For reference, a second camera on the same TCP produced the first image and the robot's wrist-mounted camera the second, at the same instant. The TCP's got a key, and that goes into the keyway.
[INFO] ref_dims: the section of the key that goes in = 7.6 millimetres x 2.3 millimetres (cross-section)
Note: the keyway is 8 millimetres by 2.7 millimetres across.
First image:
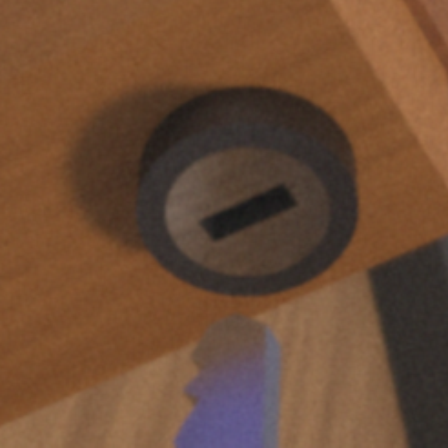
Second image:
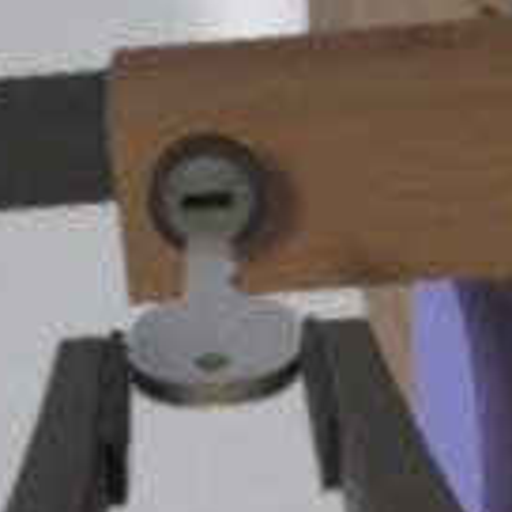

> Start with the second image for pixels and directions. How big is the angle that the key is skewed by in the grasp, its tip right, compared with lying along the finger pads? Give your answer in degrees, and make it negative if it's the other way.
2

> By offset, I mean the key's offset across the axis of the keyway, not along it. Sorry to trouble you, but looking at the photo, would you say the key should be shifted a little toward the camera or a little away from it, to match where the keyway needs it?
toward

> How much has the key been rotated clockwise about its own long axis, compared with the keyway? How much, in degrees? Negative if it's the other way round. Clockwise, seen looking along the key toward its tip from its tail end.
1

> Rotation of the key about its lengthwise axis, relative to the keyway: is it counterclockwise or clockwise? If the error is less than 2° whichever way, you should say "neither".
neither

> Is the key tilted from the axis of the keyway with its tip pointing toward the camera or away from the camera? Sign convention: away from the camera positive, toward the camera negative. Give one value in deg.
-6

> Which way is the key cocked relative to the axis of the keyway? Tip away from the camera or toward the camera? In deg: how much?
toward, 6°

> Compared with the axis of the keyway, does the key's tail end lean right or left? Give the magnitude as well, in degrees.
left, 1°

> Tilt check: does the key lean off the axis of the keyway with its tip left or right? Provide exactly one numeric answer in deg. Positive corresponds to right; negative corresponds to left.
1

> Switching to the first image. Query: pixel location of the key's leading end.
(229, 329)

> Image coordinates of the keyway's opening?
(248, 212)

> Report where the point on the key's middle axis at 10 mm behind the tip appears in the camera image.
(224, 416)

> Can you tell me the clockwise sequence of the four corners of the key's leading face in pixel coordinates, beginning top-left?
(209, 324), (236, 312), (250, 334), (223, 345)

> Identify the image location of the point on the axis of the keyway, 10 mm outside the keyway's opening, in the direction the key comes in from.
(247, 293)

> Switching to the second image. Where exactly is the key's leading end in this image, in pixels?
(215, 237)

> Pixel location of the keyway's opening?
(207, 201)

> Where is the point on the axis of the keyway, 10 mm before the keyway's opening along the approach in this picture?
(207, 221)

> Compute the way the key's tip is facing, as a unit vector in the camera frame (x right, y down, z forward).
[0.00, -0.46, 0.89]

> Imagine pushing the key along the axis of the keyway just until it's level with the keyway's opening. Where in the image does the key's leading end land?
(214, 206)

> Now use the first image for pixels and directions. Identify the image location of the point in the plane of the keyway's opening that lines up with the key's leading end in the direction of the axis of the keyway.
(231, 209)

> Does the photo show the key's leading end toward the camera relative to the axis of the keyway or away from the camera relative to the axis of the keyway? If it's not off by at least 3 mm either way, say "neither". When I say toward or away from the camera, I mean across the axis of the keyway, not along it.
neither

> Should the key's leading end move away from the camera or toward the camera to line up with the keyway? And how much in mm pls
away, 0.3 mm
